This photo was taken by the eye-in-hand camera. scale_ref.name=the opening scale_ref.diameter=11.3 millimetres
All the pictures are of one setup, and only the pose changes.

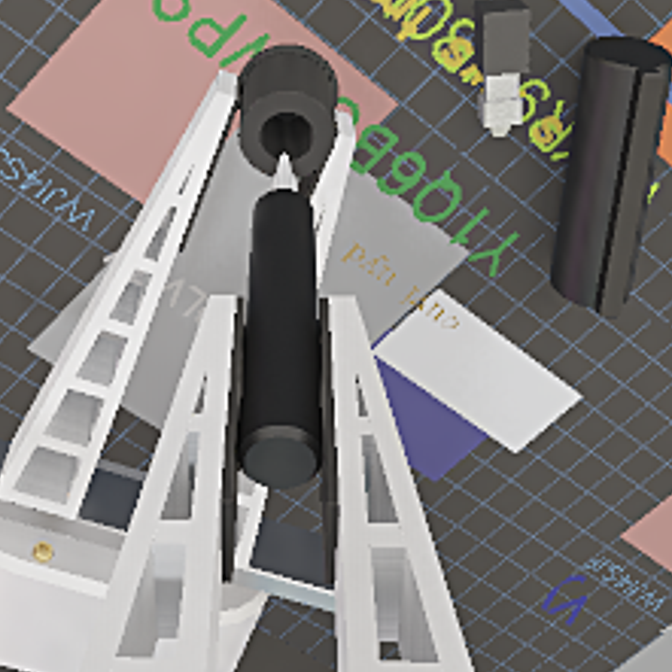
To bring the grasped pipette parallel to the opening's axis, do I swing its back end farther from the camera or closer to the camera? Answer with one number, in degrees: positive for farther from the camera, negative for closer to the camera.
-4

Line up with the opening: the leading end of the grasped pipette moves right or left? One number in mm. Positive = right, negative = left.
0

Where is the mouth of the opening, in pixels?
[286, 136]

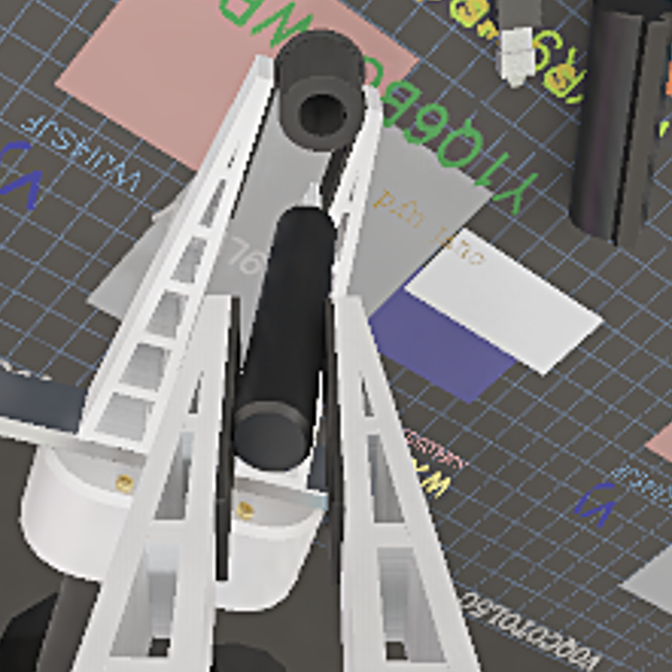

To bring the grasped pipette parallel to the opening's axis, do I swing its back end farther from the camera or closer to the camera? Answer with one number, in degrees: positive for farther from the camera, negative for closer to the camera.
7

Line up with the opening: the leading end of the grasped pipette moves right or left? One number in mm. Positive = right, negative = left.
2

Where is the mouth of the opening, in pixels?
[322, 115]

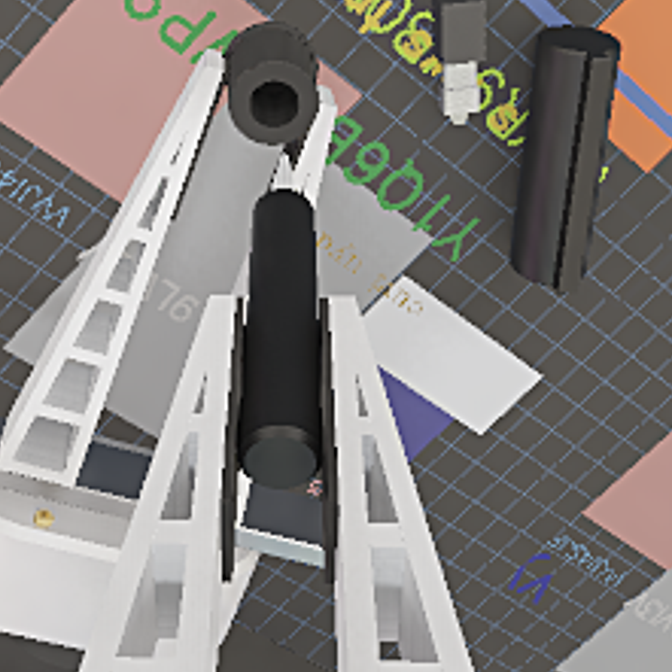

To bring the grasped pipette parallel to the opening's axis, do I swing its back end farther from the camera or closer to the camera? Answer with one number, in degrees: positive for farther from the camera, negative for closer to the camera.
-5

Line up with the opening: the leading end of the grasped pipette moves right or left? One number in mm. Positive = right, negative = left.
-1

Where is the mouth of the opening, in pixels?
[274, 104]

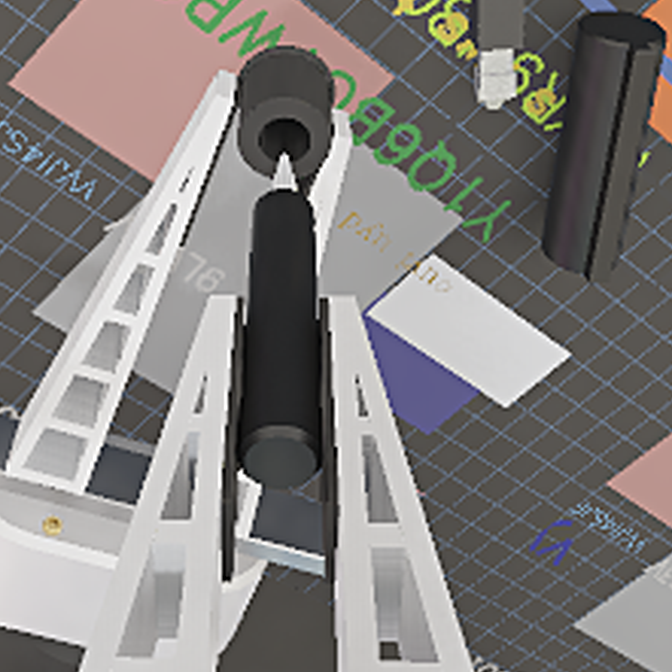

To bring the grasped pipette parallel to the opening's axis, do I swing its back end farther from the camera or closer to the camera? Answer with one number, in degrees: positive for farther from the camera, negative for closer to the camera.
0

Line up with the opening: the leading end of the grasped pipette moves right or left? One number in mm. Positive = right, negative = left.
0

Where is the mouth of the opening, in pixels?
[284, 140]

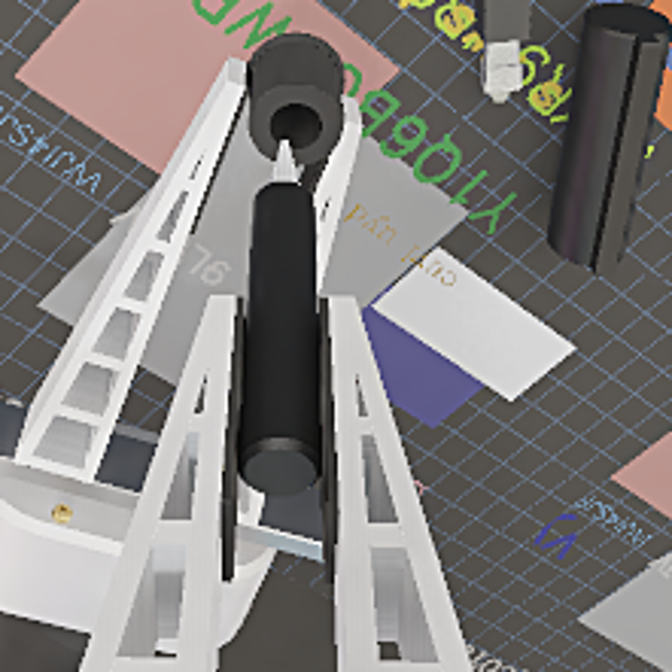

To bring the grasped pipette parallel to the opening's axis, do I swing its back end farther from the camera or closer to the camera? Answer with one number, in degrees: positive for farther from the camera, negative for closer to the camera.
-4

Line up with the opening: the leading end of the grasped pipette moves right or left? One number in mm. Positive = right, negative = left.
2

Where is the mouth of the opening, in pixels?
[295, 126]

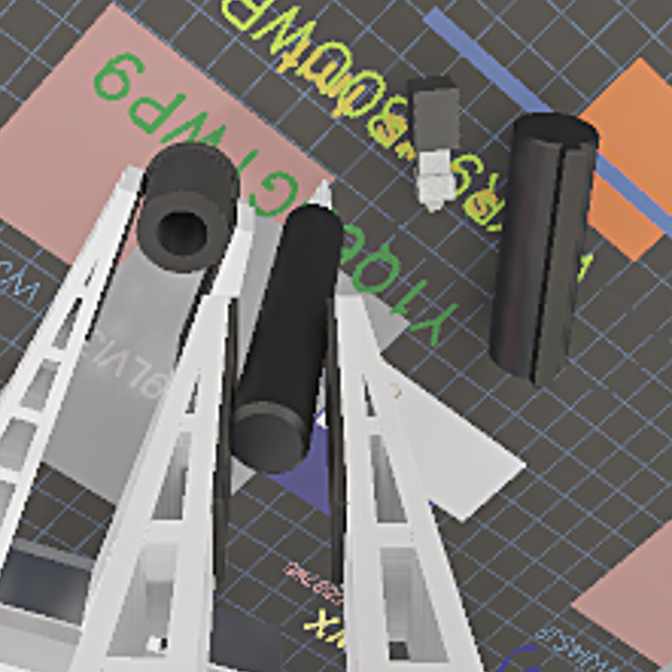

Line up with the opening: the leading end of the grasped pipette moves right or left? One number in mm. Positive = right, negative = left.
-30

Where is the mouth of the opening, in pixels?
[182, 233]

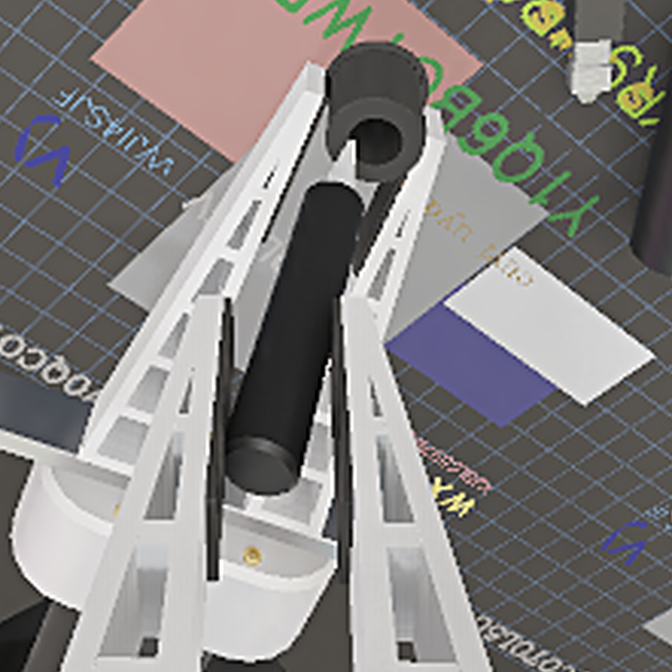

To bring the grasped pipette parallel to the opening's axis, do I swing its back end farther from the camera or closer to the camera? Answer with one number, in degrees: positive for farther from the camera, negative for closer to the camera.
-3

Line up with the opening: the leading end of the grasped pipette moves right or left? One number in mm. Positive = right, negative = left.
5

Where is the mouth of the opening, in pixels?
[375, 142]

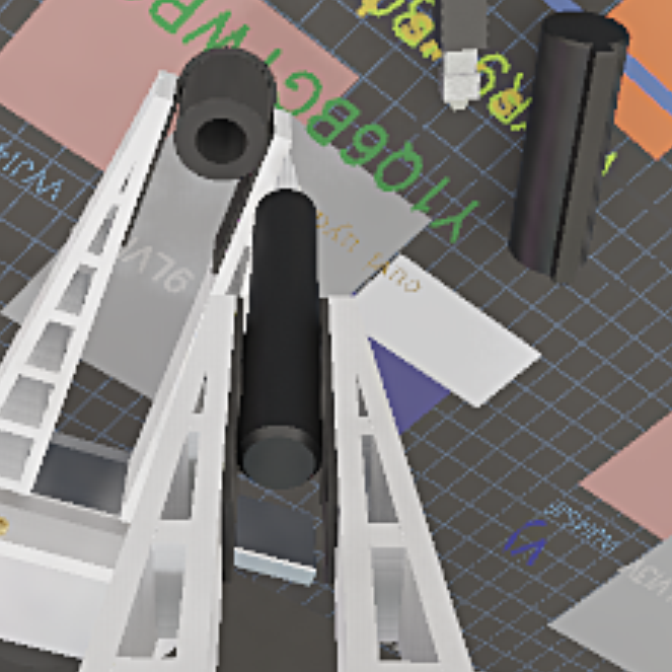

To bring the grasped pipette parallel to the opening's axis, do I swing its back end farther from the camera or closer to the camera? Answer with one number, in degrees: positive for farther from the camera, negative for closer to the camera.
0

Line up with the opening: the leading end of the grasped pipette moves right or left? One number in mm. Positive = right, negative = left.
-14

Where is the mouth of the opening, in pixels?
[221, 141]
